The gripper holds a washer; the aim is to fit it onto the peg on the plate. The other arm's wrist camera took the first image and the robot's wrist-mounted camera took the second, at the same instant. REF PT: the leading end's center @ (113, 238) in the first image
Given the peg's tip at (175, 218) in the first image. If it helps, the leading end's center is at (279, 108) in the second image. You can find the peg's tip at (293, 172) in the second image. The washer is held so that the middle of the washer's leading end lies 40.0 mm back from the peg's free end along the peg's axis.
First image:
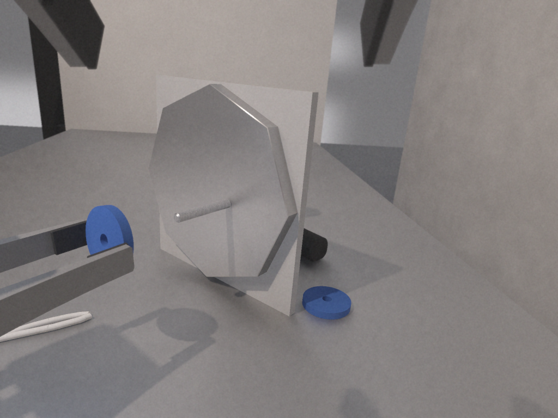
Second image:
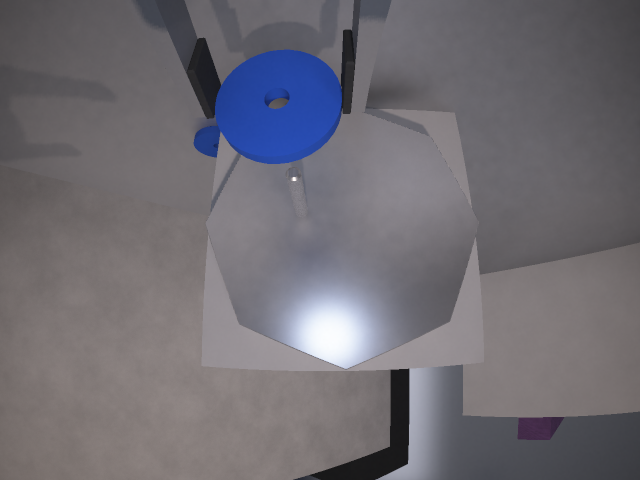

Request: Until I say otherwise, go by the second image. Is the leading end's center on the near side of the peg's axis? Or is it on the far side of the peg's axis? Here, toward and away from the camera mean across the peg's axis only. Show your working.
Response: The second image: leading end at (279, 108), peg at (293, 172)
The first image: leading end at (113, 238), peg at (175, 218)
Let g be the gap along the axis, d the offset away from the second image's camera, and s the offset to the right in the second image
s ≈ 0.2 mm
In the second image it looks 19.3 mm out along the axis: 0.46 g + 0.89 d = 19.3
In the first image it looks 33.1 mm out along the axis: 0.82 g + 0.14 d + 0.55 s = 33.1
Solving: g = 40.1 mm, d = 1.0 mm
Final answer: Far side
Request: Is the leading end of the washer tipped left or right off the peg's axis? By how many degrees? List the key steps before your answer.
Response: Leading end at (279, 108)
10 mm back along its center line: (274, 89)
If it were straight, that would be at (275, 86)
The difference has a component of 1.7 px left
At about 3.79 px/mm, that's 1.7 / 3.79 = 0.4 mm
Its tail end leans asin(0.4 / 10) = 2° that way, so its leading end points right
Final answer: Right, 2°
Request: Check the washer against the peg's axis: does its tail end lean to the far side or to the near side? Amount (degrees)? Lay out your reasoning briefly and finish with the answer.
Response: If it were straight, the washer would be seen about 38° from end-on
It's seen about 33° from end-on
Its tail end leans 38 - 33 = 5° to the near side, so its leading end points to the far side
Final answer: Near side, 5°
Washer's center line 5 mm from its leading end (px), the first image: (104, 240)
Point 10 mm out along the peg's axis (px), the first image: (161, 222)
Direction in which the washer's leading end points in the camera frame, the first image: [0.58, -0.13, 0.80]
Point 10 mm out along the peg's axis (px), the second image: (290, 160)
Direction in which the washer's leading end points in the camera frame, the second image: [0.05, 0.17, 0.98]
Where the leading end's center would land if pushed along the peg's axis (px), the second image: (293, 169)
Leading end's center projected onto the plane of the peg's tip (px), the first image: (175, 220)
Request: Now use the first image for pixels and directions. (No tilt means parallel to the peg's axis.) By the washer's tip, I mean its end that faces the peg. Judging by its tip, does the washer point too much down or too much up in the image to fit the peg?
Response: down
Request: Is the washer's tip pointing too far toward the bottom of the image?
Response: Yes
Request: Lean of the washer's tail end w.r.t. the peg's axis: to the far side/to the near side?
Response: Near side
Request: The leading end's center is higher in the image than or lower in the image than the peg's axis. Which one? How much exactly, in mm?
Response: Lower, 1.1 mm
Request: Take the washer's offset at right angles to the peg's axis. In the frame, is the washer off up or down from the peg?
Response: down
